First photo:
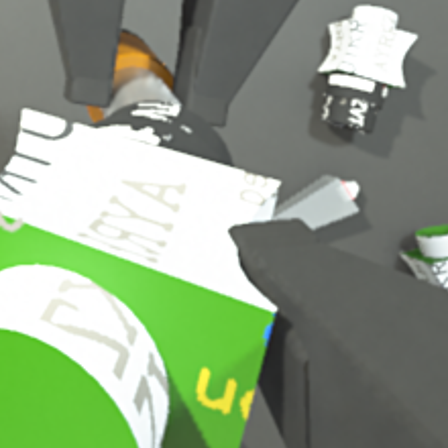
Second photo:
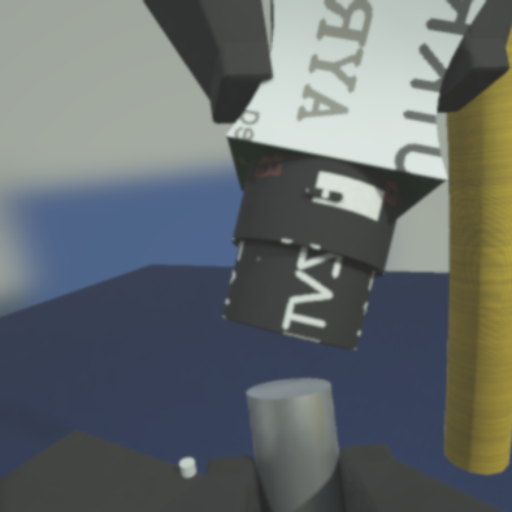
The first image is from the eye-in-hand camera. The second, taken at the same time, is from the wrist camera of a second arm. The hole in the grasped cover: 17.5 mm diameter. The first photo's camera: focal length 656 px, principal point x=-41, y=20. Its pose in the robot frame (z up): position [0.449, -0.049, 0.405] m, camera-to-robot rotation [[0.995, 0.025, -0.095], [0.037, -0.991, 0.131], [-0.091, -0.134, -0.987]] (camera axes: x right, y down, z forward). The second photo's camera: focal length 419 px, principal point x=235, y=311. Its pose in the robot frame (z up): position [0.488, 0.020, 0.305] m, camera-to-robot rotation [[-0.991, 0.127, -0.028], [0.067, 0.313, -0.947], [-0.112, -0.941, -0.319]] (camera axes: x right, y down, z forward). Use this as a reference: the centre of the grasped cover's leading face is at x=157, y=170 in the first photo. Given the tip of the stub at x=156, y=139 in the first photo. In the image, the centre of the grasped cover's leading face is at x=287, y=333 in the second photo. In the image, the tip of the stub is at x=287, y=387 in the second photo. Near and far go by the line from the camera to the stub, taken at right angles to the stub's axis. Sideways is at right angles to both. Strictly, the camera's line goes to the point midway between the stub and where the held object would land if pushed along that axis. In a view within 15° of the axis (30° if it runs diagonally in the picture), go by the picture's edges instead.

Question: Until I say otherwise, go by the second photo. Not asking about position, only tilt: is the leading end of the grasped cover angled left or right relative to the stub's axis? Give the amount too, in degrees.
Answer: Left, 21°
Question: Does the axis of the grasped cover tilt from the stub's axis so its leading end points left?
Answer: Yes
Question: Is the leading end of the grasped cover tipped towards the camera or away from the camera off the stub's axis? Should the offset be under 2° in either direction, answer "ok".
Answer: Towards
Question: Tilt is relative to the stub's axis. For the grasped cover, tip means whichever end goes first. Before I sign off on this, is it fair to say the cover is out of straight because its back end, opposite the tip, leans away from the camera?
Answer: Yes
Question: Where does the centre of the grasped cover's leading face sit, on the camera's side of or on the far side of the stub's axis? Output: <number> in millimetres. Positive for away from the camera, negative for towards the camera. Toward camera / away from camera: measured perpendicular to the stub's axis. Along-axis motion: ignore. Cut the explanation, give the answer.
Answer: 2.6
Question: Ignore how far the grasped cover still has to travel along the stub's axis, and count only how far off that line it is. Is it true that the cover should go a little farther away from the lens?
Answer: No
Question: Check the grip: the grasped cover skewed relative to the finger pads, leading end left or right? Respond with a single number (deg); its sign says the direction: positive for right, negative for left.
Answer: -21
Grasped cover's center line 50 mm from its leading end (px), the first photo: x=88, y=306
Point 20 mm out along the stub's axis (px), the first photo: x=178, y=177
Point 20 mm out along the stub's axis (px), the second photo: x=275, y=288
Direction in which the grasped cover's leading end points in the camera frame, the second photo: [-0.23, 0.97, 0.01]
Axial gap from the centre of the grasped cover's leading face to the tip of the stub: 10.7 mm
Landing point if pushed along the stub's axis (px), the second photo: x=294, y=384
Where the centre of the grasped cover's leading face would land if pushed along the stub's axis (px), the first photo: x=147, y=150
